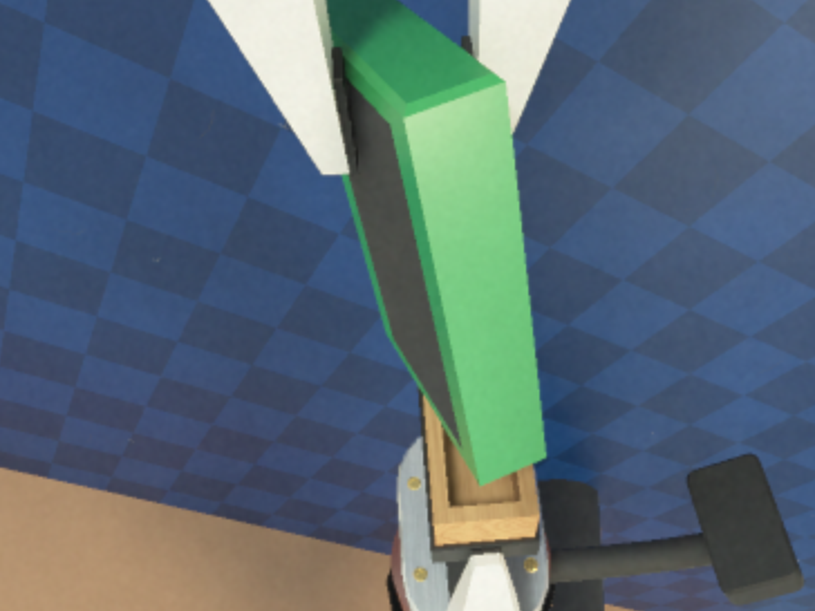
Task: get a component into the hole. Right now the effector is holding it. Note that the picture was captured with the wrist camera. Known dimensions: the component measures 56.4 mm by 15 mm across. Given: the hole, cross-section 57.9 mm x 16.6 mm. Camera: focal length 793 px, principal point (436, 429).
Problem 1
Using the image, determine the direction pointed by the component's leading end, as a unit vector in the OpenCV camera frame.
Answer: [0.17, 0.67, 0.72]

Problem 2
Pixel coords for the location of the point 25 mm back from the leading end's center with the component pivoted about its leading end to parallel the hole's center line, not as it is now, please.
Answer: (457, 334)

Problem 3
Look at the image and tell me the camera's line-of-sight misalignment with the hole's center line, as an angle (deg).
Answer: 28 degrees

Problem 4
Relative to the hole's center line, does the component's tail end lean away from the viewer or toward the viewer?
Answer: Away

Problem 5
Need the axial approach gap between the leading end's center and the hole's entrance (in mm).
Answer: 11.4 mm

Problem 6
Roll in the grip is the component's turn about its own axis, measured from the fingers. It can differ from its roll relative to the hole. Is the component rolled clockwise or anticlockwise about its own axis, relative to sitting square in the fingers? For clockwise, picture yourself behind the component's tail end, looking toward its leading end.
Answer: Anticlockwise

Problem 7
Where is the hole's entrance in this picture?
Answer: (472, 393)

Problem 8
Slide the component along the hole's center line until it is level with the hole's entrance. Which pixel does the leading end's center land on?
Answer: (459, 415)

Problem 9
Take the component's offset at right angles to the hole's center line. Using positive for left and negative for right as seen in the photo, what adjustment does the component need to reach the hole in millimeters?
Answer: -3.2 mm

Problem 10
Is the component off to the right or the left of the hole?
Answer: It's off to the left.

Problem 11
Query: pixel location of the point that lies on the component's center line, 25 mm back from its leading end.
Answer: (441, 307)

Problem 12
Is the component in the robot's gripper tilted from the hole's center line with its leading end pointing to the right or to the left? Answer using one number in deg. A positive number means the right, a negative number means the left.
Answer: 8

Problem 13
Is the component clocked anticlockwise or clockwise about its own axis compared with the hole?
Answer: Anticlockwise

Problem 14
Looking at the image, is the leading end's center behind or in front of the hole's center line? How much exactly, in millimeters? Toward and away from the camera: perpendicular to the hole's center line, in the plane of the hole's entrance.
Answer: In front, 6.0 mm

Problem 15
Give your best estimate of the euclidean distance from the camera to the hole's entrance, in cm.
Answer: 19.4 cm

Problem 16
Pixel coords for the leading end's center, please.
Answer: (459, 393)
